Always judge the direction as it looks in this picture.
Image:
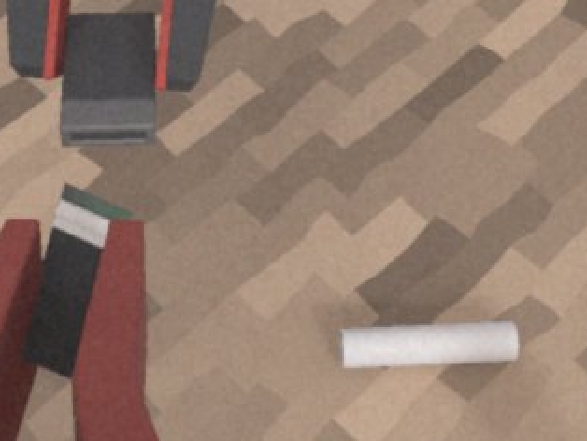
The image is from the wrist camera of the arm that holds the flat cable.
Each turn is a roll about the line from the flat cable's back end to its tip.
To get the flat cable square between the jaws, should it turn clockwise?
No
